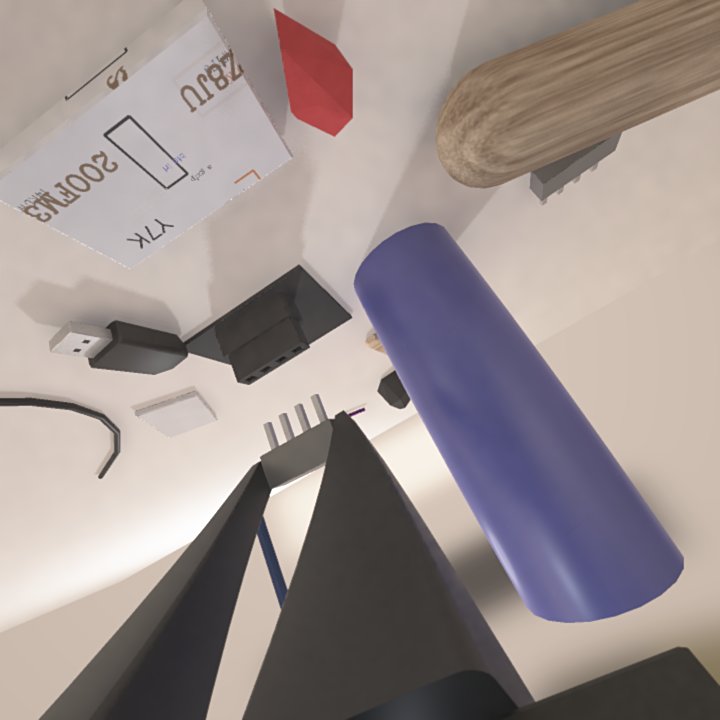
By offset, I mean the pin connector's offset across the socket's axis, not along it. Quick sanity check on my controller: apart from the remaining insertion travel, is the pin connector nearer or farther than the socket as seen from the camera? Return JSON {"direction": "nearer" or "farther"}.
{"direction": "nearer"}
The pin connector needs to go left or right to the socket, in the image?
Right
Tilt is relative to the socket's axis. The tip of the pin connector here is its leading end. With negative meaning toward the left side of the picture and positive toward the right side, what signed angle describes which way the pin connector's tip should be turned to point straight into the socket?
-2°
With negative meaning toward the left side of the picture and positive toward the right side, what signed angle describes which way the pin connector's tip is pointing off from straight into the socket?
+2°
